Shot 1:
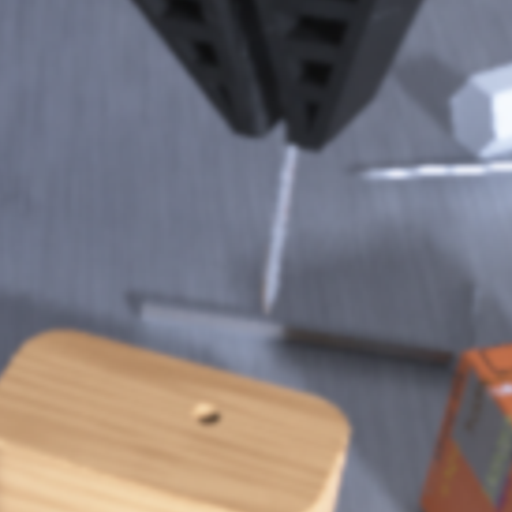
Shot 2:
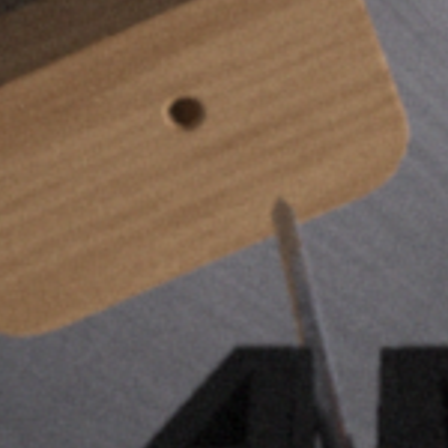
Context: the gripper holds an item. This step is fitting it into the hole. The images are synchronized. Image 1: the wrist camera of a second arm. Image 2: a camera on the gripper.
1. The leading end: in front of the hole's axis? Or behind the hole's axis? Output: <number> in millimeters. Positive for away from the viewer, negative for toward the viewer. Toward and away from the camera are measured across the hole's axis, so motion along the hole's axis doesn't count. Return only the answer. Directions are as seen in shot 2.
-1.6

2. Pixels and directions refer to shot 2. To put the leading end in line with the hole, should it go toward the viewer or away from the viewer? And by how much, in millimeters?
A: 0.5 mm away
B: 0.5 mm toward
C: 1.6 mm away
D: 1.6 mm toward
C

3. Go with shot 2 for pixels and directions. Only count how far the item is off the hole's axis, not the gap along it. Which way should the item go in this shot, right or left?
It should go left.

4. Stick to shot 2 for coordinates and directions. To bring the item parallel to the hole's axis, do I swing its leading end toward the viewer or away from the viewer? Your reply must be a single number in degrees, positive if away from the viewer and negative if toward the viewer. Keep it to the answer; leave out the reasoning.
-4

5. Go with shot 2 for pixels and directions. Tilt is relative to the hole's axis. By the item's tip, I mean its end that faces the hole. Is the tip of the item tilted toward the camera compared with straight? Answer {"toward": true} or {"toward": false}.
{"toward": false}

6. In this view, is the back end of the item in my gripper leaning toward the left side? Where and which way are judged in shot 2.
Yes

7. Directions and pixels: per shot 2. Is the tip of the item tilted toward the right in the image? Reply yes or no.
yes
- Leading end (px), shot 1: (266, 313)
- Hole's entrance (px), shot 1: (207, 414)
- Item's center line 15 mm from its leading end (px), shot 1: (276, 235)
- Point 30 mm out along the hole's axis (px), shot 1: (221, 284)
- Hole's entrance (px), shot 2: (184, 113)
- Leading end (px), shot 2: (279, 197)
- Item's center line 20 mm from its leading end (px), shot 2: (303, 300)
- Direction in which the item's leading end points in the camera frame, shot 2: [-0.16, -0.55, 0.82]
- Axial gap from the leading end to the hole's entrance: 26.5 mm
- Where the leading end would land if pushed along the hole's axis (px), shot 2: (245, 87)
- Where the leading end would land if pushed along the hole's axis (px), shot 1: (249, 427)
